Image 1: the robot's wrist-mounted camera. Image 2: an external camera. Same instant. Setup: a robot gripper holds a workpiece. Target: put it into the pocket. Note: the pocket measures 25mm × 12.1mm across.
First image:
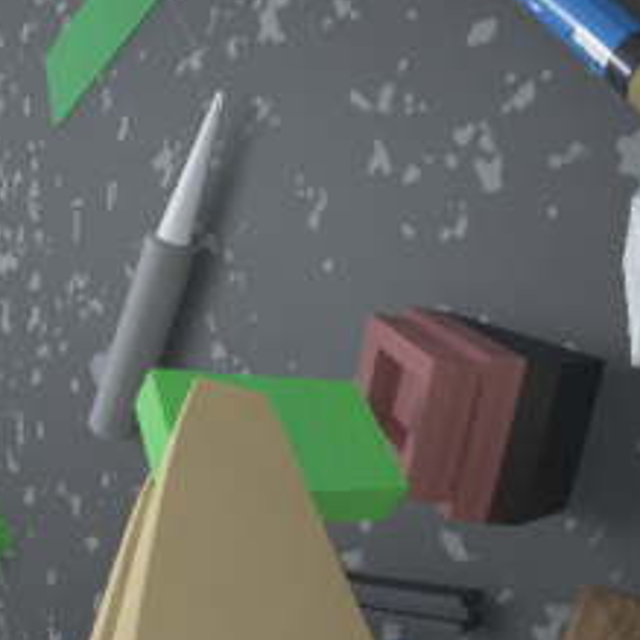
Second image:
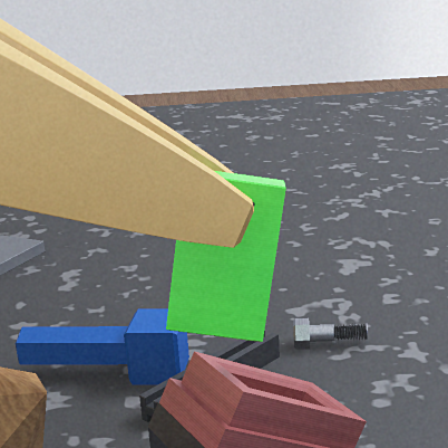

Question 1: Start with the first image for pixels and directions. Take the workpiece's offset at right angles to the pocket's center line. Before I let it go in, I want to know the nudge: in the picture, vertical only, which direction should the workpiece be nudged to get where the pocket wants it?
Up
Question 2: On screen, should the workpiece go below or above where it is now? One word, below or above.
above
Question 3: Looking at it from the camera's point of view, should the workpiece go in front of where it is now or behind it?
behind
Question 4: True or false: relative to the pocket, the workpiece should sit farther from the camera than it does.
True
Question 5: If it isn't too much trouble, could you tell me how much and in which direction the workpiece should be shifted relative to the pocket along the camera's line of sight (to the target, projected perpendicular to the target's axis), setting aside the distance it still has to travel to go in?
19.2 mm away from the camera
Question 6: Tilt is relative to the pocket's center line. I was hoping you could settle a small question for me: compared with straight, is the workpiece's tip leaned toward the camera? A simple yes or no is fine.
No
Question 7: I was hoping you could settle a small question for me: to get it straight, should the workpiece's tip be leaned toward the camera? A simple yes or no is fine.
Yes
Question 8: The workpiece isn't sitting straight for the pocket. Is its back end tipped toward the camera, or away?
Toward
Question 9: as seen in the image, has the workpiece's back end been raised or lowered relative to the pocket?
it's been lowered.
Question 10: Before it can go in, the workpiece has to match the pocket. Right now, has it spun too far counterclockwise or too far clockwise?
clockwise
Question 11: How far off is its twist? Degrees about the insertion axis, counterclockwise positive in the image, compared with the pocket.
-28.9
